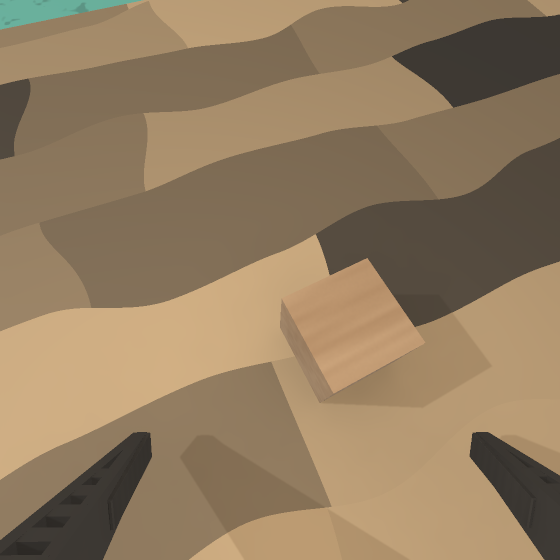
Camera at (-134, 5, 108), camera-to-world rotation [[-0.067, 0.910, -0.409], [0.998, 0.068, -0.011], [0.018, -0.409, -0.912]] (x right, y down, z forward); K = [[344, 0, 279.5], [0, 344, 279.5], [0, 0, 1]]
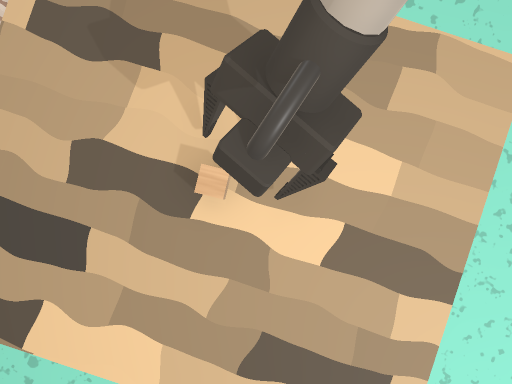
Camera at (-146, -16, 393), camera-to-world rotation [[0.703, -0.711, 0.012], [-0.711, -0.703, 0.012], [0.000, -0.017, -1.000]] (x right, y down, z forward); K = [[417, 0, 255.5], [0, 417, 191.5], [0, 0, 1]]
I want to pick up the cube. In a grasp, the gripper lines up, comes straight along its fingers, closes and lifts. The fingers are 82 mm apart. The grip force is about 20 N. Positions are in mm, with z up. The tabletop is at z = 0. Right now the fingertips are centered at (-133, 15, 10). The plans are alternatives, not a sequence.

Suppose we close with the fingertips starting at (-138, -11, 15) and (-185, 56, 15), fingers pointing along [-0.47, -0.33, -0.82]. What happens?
It's held firmly, and lifts cleanly.

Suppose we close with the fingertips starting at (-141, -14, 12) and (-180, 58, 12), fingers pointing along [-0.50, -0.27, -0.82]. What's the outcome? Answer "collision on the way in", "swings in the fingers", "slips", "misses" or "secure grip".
secure grip

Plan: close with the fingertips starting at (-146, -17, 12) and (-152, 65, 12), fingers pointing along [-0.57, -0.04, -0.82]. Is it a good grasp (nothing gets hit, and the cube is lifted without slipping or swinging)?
No

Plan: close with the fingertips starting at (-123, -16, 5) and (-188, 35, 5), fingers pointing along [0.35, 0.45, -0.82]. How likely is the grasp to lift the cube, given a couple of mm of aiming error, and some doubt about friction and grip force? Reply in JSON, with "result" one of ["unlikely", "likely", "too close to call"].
{"result": "too close to call"}

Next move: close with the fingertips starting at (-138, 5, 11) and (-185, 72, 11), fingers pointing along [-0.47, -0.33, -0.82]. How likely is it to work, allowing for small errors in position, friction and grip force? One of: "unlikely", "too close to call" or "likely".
likely

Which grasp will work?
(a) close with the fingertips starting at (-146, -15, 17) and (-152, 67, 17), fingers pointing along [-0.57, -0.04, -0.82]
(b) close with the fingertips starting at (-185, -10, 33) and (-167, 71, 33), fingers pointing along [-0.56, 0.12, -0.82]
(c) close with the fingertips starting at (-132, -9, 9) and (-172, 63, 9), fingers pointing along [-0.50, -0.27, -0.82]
(c)

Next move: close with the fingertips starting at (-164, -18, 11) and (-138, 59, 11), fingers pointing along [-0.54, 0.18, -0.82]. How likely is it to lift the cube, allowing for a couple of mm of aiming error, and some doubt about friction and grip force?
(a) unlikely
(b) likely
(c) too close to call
a

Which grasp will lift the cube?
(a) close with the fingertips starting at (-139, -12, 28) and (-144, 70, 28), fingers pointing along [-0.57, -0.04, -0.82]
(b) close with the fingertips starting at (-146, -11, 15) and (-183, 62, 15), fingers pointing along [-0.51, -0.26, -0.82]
(b)

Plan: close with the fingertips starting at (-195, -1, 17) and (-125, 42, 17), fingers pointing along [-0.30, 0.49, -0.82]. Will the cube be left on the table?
No
